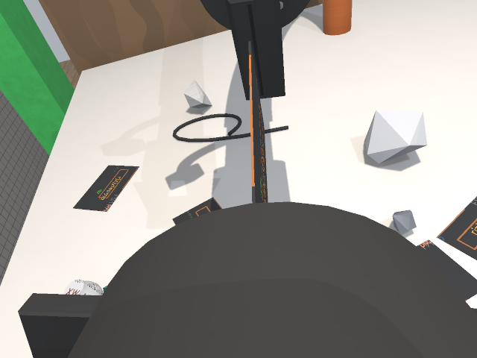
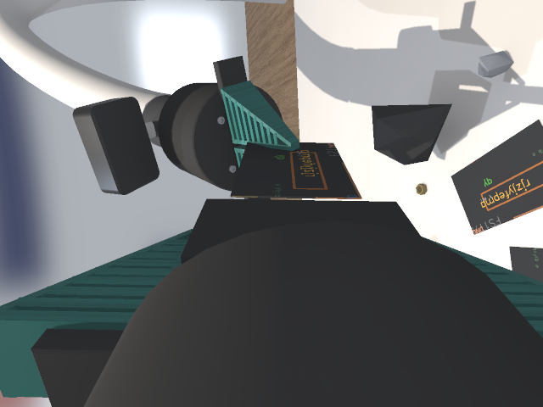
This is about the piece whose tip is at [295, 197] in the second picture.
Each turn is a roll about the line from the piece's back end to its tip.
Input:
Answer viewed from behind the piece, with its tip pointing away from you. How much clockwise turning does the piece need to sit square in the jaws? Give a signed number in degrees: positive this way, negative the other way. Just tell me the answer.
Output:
10
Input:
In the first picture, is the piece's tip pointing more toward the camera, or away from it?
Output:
away
